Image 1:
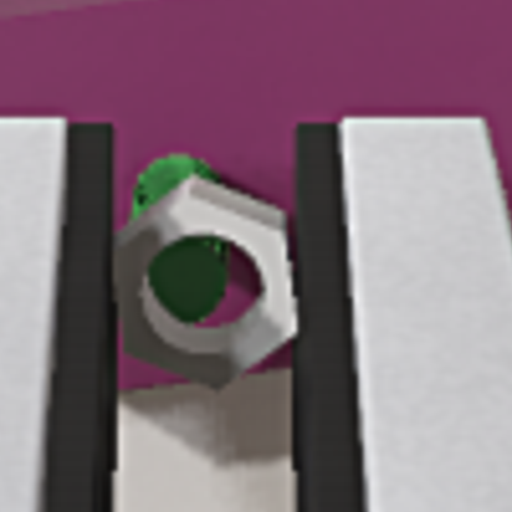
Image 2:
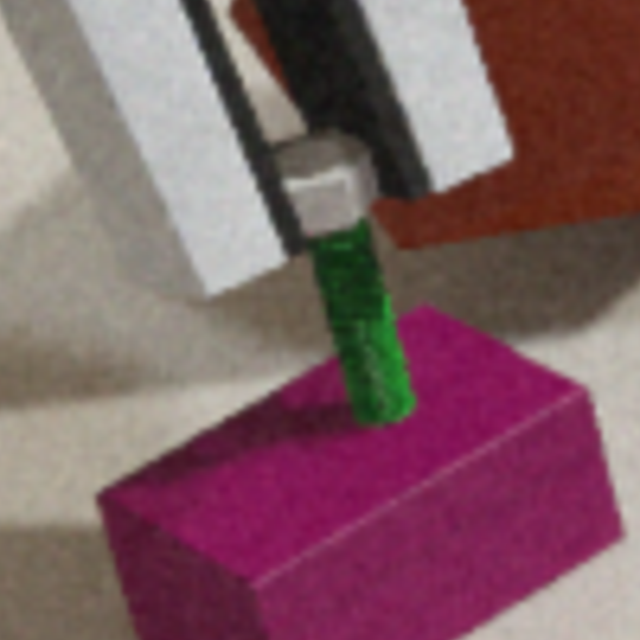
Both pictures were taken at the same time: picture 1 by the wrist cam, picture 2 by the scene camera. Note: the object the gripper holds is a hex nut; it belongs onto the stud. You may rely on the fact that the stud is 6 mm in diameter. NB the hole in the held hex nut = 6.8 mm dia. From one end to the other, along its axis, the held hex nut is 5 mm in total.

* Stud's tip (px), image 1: (176, 280)
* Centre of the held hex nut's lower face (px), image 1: (206, 269)
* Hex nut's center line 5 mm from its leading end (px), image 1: (203, 293)
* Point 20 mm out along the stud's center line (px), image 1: (172, 383)
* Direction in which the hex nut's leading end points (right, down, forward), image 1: [0.03, -0.14, 0.99]
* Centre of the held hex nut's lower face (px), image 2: (318, 209)
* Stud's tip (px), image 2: (336, 229)
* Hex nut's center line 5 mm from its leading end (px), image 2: (307, 161)
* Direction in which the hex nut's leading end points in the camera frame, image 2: [0.10, 0.85, 0.52]
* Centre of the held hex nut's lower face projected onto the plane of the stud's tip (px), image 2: (327, 243)
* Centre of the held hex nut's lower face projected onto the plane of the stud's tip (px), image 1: (206, 252)
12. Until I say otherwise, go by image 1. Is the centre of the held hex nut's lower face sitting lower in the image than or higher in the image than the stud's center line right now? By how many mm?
2 mm higher
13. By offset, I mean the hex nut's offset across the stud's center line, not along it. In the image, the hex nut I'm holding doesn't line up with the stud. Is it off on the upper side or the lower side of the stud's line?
upper
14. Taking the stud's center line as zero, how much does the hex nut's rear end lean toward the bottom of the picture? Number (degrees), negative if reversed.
-0.1
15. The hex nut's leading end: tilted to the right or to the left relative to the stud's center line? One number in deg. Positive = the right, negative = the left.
2.0
